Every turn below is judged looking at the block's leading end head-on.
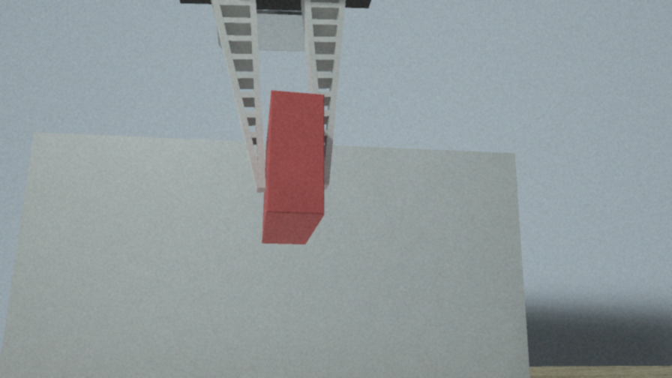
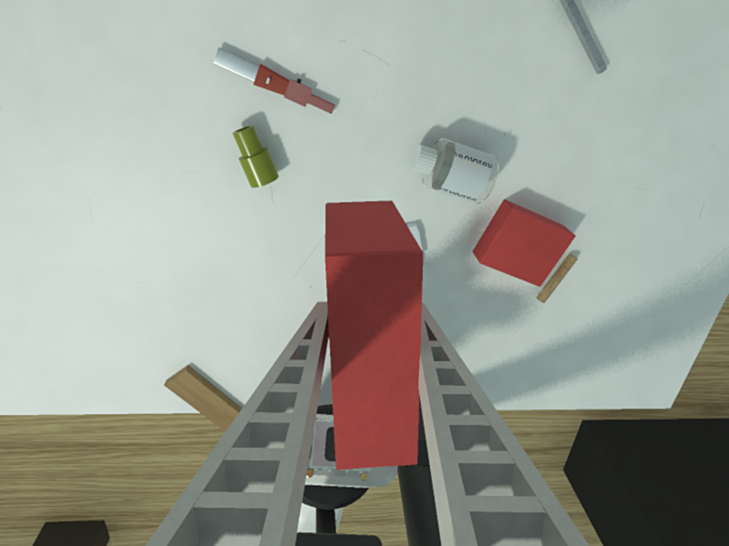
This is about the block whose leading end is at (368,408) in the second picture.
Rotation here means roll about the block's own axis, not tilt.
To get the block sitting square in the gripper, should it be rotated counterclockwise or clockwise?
counterclockwise
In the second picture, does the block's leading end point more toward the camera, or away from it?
away
